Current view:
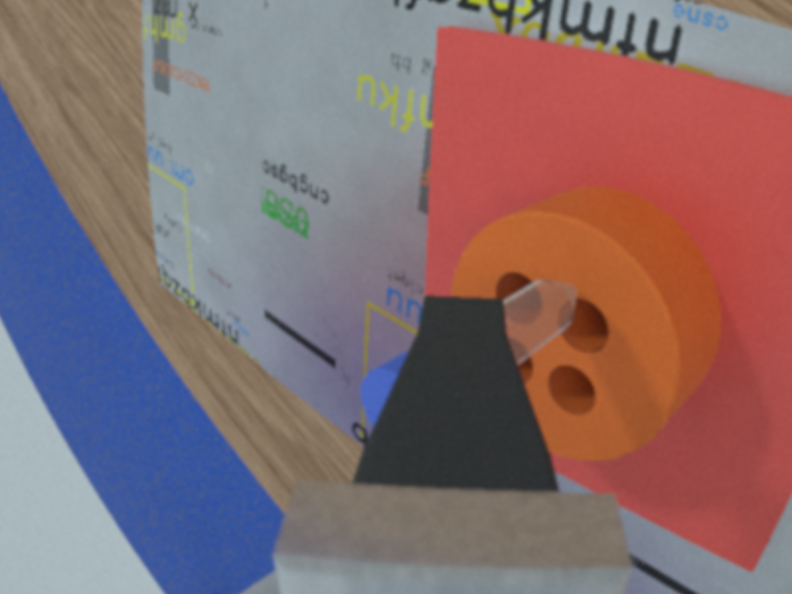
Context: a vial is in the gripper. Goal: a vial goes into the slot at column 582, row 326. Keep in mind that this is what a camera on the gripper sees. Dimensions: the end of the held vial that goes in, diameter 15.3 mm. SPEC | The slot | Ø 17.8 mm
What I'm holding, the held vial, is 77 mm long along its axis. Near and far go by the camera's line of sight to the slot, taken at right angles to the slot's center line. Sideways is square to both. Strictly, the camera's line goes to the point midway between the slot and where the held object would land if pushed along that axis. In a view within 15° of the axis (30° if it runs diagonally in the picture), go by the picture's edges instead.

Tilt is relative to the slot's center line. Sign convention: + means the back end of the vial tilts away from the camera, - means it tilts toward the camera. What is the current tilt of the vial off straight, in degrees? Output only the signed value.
-4
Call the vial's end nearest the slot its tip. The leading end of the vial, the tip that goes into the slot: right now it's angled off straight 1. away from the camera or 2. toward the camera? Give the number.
1
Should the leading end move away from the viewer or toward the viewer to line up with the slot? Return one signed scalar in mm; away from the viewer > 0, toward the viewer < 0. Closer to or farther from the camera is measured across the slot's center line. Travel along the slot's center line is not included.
6
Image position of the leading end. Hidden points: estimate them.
(571, 290)
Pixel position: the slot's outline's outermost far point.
(563, 338)
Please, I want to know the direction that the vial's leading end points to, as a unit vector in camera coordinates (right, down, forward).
[0.58, -0.32, 0.75]
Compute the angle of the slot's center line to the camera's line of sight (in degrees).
39 deg
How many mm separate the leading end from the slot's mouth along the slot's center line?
3 mm
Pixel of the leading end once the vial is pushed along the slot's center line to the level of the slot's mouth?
(576, 287)
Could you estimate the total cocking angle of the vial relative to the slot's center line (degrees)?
4 deg
